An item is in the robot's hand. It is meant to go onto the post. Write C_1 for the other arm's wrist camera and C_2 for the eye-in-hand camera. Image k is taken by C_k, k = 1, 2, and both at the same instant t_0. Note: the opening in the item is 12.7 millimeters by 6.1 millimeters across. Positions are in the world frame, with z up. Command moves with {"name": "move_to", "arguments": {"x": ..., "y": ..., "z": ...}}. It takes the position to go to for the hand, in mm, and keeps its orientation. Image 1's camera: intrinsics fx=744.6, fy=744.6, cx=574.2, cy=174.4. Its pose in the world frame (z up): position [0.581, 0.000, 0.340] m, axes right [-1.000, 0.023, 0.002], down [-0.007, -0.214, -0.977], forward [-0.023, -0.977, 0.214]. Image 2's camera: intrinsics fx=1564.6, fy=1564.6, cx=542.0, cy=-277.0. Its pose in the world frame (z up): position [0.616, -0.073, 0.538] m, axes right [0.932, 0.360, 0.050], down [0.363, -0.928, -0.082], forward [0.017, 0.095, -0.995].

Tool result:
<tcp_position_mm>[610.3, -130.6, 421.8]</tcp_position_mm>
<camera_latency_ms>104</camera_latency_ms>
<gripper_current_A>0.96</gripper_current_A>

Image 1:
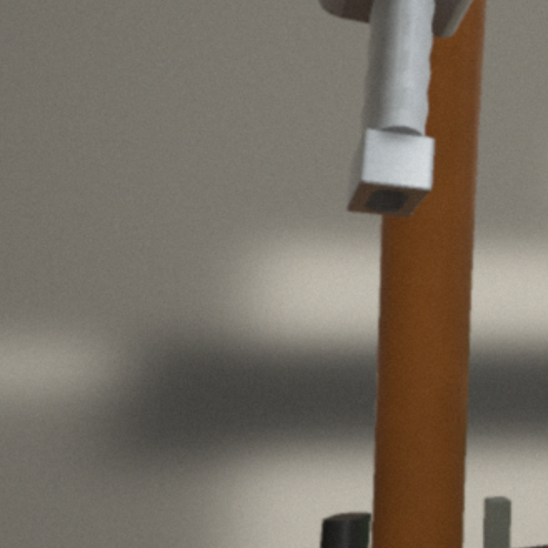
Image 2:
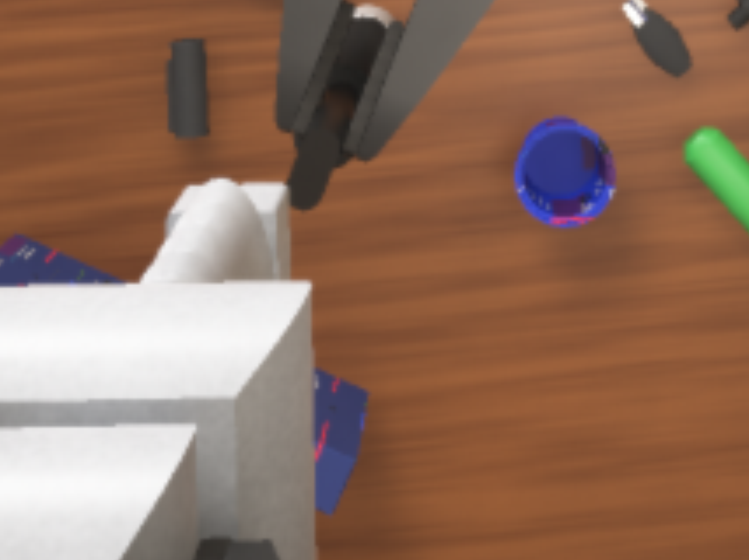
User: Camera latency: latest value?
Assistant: 104 ms

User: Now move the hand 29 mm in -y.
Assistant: {"name": "move_to", "arguments": {"x": 610.3, "y": -159.6, "z": 421.8}}
